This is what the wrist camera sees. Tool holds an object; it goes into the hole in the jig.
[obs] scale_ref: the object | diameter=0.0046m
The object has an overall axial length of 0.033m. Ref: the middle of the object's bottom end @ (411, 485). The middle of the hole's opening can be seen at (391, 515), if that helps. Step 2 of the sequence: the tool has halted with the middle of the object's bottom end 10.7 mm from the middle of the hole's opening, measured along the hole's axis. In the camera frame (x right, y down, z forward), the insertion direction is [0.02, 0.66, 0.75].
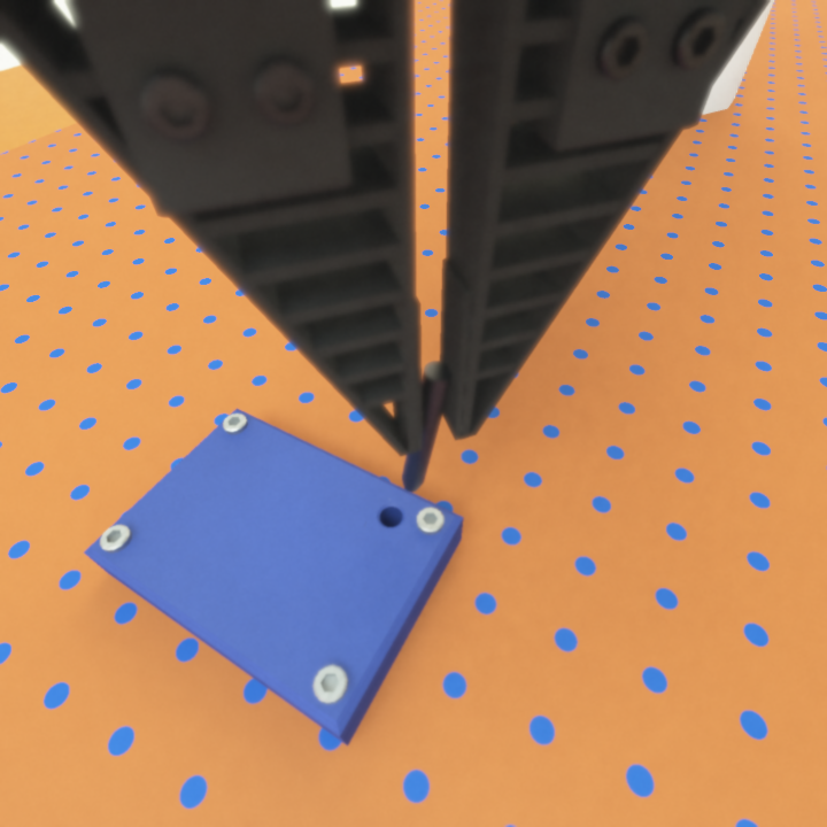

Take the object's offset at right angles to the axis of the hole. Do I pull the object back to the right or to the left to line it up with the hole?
left
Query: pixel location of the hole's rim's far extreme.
(390, 505)
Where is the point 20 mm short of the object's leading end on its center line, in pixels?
(426, 423)
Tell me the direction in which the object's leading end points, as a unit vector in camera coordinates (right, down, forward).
[-0.14, 0.66, 0.74]
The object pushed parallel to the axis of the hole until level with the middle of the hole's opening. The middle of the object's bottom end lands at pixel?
(412, 511)
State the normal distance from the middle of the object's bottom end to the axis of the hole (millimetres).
4.9
